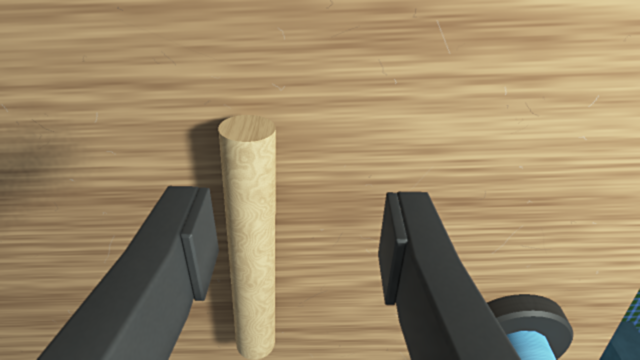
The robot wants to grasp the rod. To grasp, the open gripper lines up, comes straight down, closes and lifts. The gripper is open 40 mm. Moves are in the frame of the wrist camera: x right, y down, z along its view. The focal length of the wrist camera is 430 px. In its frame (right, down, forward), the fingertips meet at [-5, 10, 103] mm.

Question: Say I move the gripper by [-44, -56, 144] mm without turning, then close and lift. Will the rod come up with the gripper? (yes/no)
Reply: no
